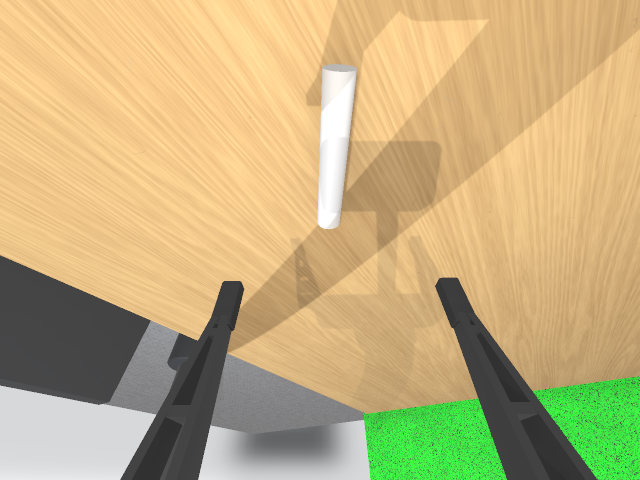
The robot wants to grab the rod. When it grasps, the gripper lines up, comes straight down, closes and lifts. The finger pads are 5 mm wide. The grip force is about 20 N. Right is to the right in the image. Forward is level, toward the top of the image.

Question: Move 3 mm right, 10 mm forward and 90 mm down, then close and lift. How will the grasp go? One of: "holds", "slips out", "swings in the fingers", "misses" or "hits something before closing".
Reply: misses

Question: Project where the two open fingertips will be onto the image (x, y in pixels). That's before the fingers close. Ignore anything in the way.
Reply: (270, 173) and (403, 171)

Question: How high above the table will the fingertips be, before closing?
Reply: 27 mm
